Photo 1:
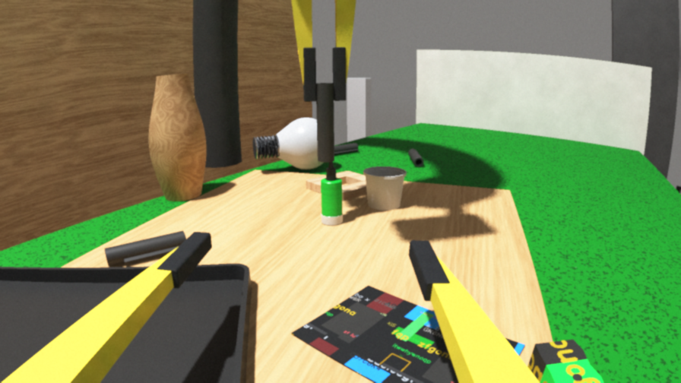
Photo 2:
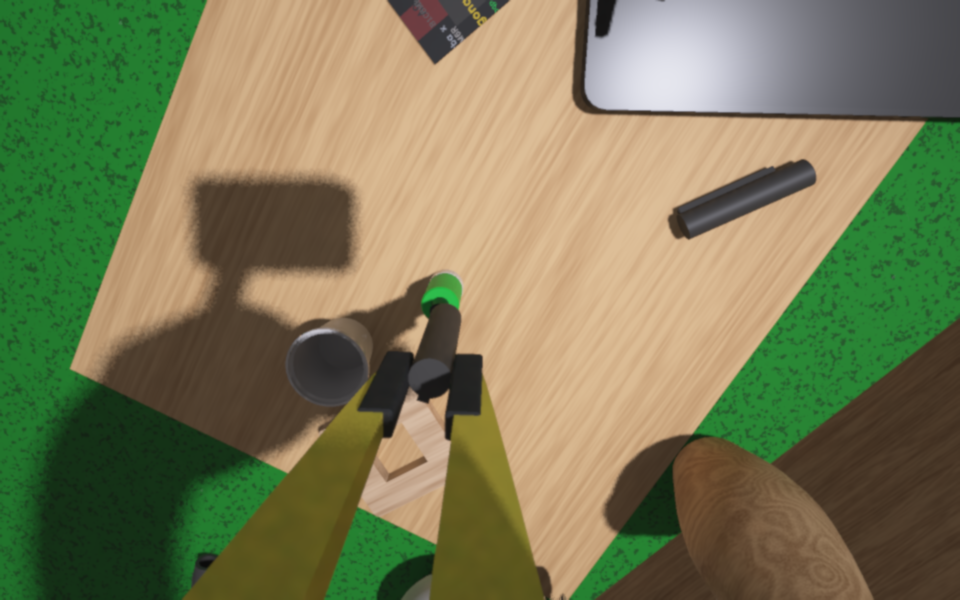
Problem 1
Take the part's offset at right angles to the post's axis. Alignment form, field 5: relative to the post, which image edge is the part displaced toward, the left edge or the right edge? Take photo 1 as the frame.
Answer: Left edge
